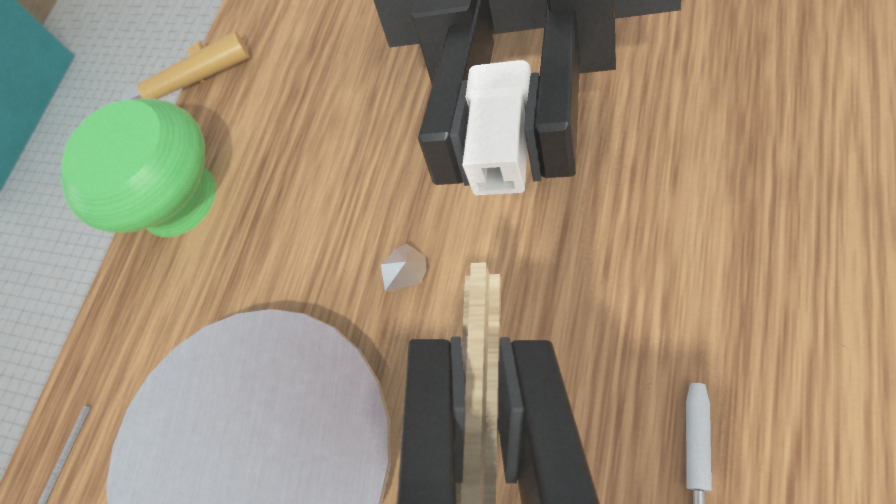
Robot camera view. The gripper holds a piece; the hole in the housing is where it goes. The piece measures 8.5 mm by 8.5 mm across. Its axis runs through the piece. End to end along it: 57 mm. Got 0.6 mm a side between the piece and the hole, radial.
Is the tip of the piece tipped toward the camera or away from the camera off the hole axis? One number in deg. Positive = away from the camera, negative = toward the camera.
0
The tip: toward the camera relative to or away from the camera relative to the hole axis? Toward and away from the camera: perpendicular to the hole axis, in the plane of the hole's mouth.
away
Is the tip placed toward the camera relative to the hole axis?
no
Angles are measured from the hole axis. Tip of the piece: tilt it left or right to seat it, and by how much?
Right by 3°
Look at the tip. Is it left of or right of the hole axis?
left
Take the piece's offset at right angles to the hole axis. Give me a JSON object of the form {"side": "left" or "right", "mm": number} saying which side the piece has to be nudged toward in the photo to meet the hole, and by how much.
{"side": "right", "mm": 1.0}
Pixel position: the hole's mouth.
(494, 179)
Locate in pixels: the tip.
(481, 270)
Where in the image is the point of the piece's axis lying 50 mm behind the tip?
(473, 489)
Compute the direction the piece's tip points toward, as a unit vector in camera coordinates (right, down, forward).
[0.06, -0.87, 0.50]
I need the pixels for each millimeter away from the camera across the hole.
2.3
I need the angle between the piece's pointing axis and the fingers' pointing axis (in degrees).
35°
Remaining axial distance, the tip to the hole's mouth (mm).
26.5 mm
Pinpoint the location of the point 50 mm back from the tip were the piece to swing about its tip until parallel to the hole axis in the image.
(459, 488)
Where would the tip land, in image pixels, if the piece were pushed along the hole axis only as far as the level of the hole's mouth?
(489, 181)
